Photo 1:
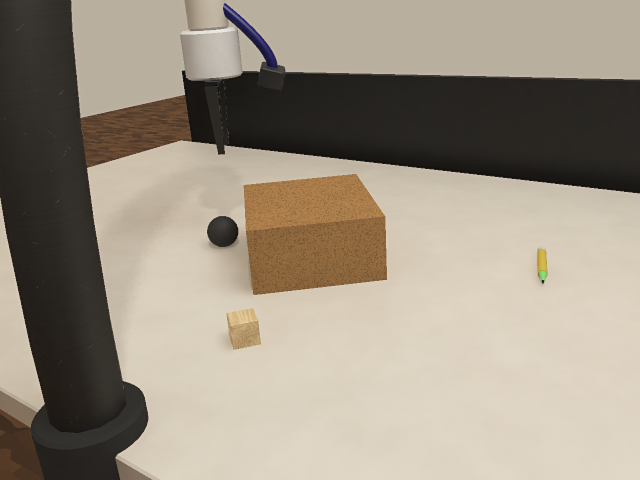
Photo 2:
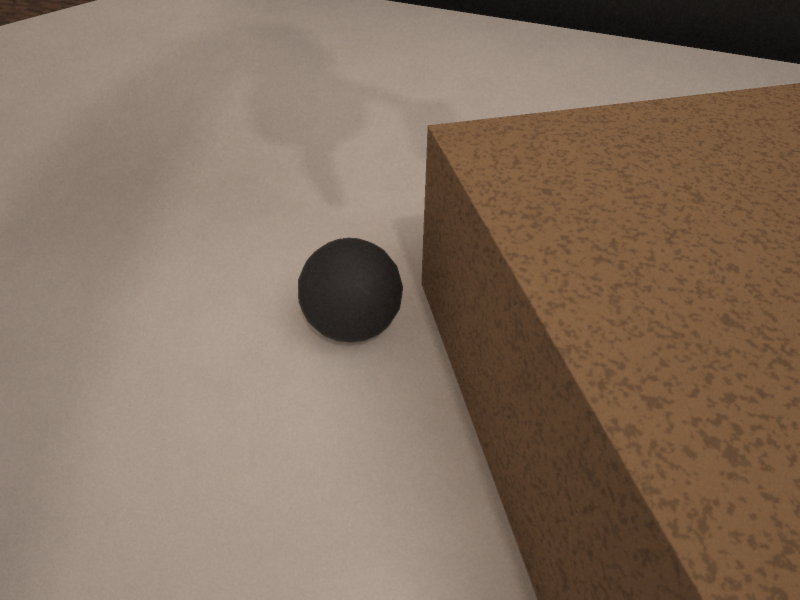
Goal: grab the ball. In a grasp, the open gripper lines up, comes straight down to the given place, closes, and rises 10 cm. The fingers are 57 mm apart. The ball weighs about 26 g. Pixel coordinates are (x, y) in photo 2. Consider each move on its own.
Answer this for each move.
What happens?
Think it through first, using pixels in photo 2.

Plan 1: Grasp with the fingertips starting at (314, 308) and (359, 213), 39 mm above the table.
Way in: clear.
The fingers overlap it by 5 mm from their tips.
They meet a corner or a slope.
That's too steep for friction to hold.
Answer: It slips out of the fingers as they lift.

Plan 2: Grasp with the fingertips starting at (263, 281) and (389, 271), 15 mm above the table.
Way in: a finger hits the box at (427, 125).
Answer: A finger hits the box on the way in.

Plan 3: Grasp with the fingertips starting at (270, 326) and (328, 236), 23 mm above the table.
Way in: clear.
The fingers overlap it by 11 mm from their tips.
They meet a corner or a slope.
That's too steep for friction to hold.
Answer: It slips out as the fingers close.

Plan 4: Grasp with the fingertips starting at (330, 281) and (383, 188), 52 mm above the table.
Way in: clear.
Between the pads: nothing. They close 9 mm short of it.
Answer: The fingers miss it, and close on air.

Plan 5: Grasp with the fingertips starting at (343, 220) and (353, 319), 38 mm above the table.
Way in: clear.
The fingers overlap it by 5 mm from their tips.
They meet a corner or a slope.
That's too steep for friction to hold.
Answer: It slips out of the fingers as they lift.
